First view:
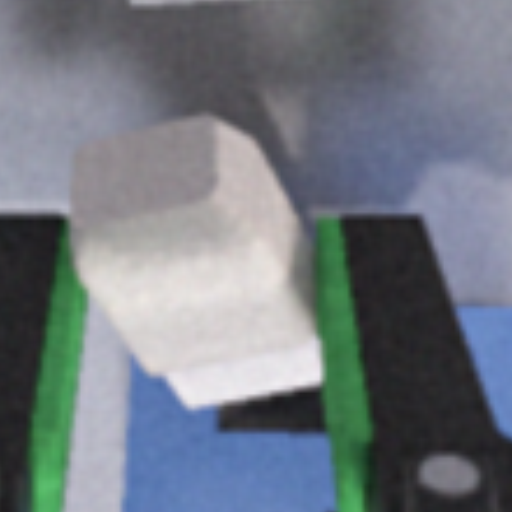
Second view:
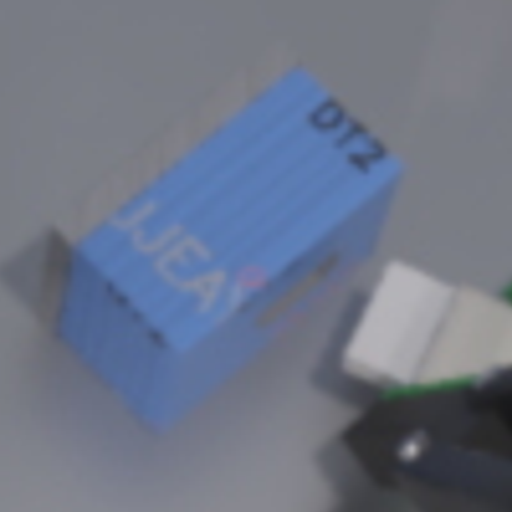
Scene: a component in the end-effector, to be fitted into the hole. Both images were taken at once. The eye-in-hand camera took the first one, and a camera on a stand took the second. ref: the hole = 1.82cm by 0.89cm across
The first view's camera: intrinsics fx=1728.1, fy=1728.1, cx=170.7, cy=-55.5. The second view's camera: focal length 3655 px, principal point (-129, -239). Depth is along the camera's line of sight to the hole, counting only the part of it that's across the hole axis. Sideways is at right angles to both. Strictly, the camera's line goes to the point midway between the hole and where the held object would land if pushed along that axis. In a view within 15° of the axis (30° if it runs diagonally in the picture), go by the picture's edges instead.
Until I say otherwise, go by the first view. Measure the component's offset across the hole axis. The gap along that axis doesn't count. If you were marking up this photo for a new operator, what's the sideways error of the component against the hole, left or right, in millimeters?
Left, 4 mm
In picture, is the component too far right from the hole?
No
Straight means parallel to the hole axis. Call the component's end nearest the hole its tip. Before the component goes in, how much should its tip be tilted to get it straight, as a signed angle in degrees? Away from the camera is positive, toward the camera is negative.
-3°
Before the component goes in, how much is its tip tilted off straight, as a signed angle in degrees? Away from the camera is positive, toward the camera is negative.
+3°
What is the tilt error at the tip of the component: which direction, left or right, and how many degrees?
Right, 20°
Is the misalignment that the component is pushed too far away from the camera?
No
